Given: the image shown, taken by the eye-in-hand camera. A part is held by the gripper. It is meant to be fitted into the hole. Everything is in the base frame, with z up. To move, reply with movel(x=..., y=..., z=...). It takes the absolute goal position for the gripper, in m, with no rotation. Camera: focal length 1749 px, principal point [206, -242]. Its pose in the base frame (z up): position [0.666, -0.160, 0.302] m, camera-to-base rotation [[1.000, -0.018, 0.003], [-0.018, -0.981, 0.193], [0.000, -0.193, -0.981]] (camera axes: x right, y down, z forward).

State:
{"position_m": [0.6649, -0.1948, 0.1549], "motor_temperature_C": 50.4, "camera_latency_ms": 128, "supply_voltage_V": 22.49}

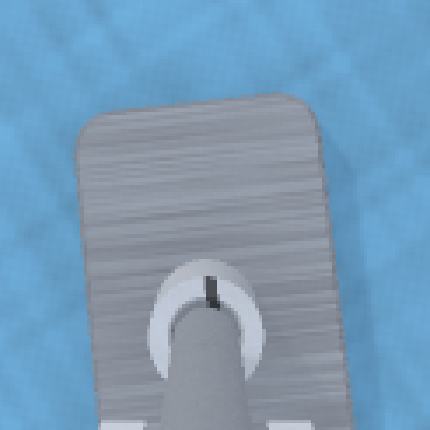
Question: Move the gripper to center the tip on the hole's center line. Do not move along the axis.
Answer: movel(x=0.6649, y=-0.1945, z=0.1549)
